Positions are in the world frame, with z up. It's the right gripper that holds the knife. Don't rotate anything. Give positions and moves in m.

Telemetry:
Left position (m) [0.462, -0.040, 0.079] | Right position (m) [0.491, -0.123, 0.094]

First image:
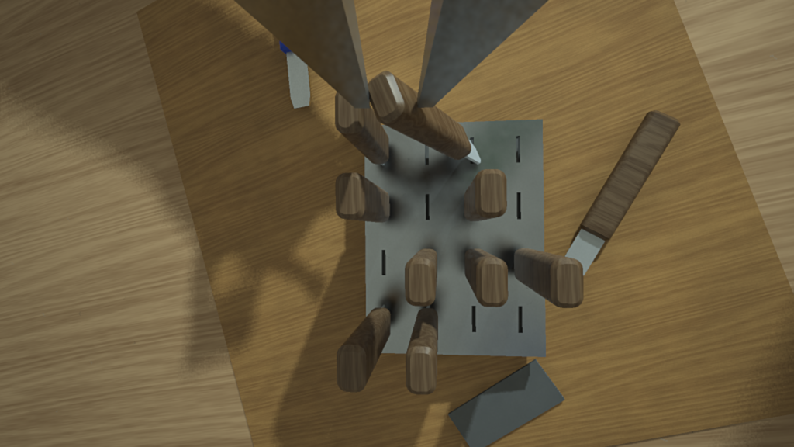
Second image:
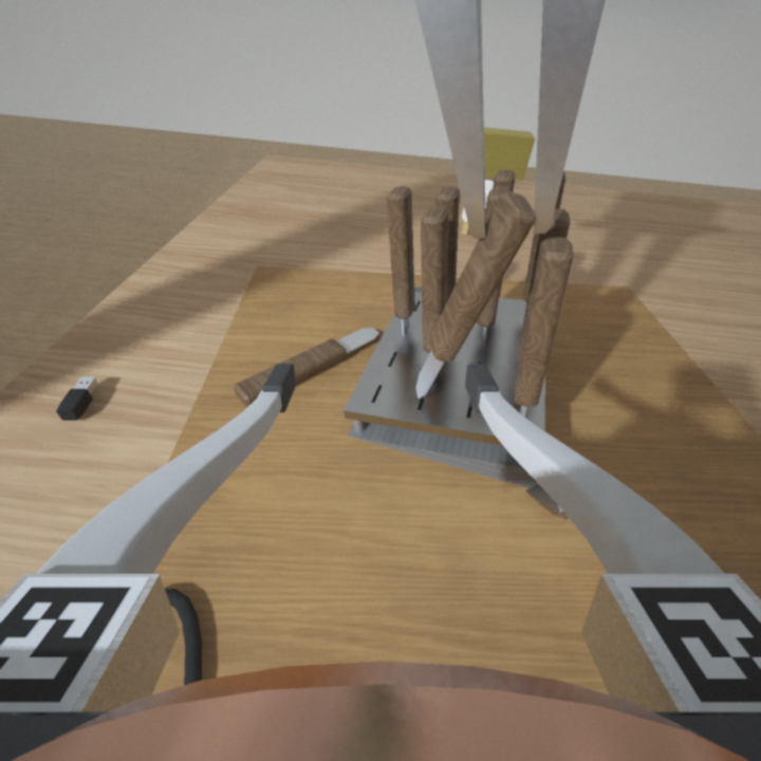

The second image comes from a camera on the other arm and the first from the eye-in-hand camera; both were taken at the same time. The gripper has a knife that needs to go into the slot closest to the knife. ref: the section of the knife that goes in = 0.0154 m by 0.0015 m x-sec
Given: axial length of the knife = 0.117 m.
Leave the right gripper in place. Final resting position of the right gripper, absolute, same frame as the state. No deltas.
[0.491, -0.123, 0.094]
